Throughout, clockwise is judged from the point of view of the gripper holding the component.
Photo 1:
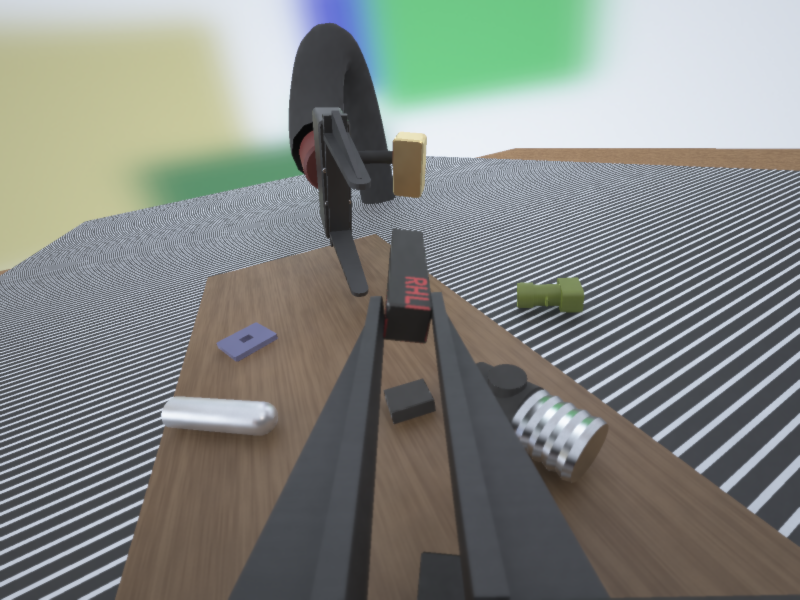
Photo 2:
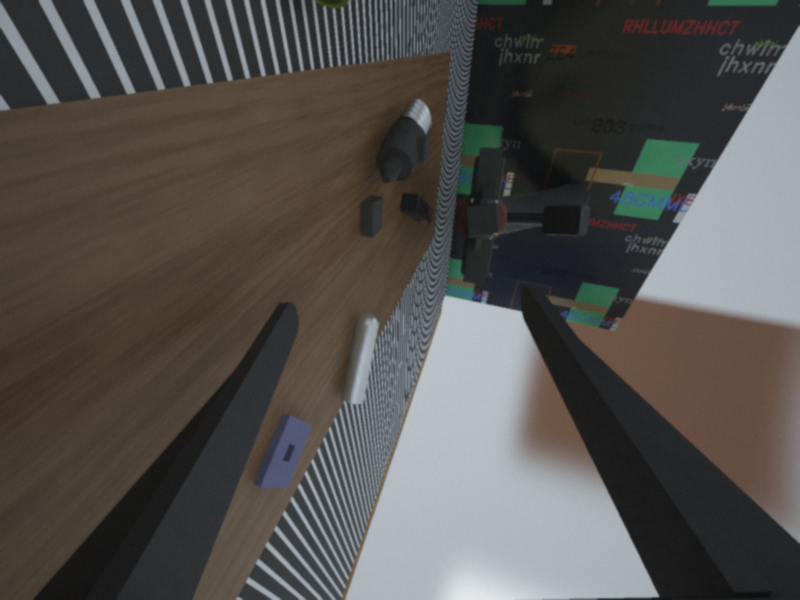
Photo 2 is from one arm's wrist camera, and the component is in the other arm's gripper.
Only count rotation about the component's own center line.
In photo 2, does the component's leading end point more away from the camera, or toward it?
Toward

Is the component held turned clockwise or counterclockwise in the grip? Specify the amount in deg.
Clockwise, 12°
